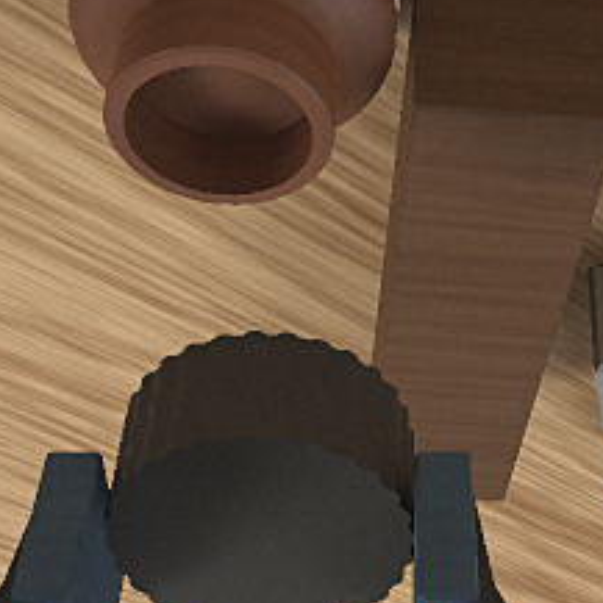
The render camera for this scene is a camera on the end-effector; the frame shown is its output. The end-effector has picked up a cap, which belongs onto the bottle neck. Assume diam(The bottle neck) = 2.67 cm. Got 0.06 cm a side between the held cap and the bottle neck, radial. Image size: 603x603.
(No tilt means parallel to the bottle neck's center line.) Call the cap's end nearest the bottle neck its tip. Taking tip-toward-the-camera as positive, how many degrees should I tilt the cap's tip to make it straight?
14 degrees
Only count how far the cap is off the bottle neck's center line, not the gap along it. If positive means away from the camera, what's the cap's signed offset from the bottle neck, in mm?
+13.8 mm
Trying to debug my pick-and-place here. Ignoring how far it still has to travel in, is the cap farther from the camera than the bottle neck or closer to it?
Farther
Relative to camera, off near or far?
Far
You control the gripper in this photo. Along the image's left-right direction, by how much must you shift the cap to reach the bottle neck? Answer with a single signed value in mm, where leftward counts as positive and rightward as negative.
+9.8 mm
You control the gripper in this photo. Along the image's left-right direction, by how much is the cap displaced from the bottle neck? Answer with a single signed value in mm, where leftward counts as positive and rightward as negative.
-9.8 mm
